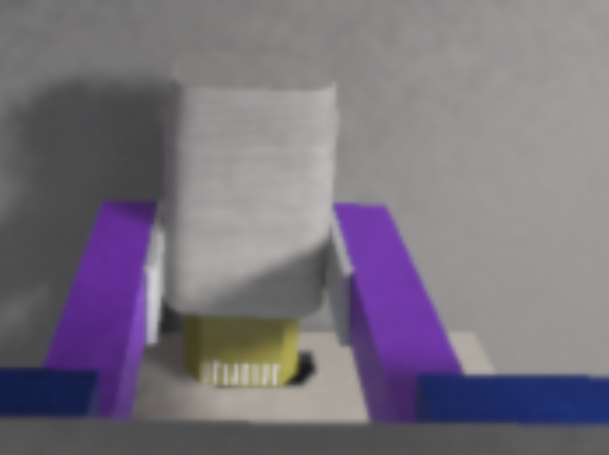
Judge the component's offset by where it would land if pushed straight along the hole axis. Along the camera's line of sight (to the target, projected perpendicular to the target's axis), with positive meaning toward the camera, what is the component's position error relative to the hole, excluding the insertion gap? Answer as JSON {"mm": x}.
{"mm": 2.5}

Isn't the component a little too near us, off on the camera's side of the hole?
Yes

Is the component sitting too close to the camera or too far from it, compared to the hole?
Too close

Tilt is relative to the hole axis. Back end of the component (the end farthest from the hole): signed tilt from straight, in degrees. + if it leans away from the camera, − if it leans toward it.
-8°

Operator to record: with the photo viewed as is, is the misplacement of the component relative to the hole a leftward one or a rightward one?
Leftward
